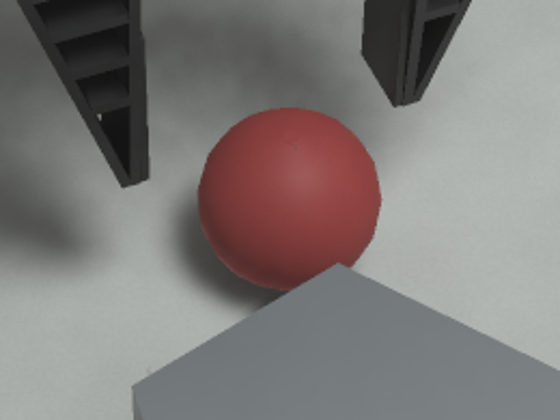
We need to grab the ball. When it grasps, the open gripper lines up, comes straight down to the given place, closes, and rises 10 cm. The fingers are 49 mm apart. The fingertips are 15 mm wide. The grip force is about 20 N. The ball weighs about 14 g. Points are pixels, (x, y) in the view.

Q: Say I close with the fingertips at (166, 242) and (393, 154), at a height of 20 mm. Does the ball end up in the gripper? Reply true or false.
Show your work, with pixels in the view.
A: Way in: clear.
The fingers overlap it by 15 mm from their tips.
Width at the pads: 33 mm
Once gripped, the pads press on it about 10° from head-on.
Weight: about 14 g
Center of mass: (289, 199), 1 mm horizontally from the middle of where it's gripped
The pads can hold that.
Answer: true
